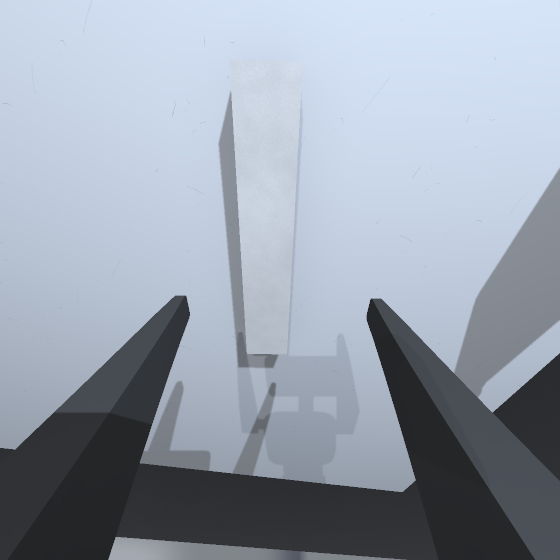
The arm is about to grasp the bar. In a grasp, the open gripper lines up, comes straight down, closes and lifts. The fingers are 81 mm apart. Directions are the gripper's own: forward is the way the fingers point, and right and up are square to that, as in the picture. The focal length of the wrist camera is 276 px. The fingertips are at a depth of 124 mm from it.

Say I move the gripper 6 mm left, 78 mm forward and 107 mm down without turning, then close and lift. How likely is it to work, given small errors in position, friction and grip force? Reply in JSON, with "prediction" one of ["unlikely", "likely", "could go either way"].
{"prediction": "likely"}

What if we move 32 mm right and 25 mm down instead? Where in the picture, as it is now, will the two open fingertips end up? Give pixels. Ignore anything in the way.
[260, 345] and [422, 347]

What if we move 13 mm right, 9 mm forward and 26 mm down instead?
[226, 333] and [379, 335]

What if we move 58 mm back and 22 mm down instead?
[147, 473] and [403, 476]

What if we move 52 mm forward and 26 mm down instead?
[217, 286] and [340, 288]
